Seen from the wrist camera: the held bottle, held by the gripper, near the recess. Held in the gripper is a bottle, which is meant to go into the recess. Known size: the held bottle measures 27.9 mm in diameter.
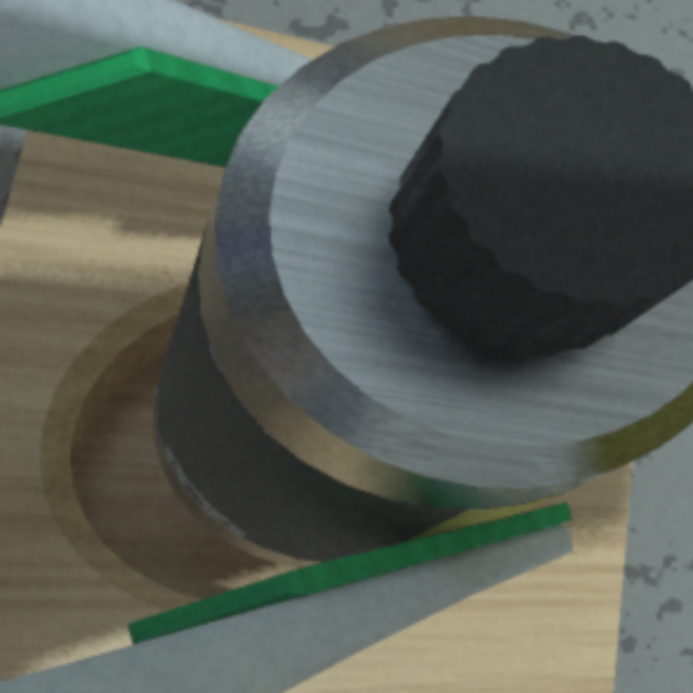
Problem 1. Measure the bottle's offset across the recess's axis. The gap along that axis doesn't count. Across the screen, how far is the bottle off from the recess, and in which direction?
3.4 mm to the right
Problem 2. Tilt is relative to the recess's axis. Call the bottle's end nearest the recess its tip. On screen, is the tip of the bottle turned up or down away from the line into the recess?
up
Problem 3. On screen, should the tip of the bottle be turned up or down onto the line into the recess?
down
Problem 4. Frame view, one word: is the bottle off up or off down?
down
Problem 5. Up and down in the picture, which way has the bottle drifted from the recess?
Down
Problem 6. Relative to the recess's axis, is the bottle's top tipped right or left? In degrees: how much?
1° right
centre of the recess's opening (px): (288, 439)
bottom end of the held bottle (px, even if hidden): (354, 414)
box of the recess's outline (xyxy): [70, 286, 470, 601]
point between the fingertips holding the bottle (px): (458, 346)
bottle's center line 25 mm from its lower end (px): (412, 357)
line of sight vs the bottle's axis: 13°
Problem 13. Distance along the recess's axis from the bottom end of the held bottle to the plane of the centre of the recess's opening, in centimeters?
Can't tell exactly from nearly end-on: roughly 1.00 to 2.70 cm. A side view would help.
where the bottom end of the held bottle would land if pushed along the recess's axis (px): (326, 454)
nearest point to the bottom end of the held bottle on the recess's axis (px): (312, 396)
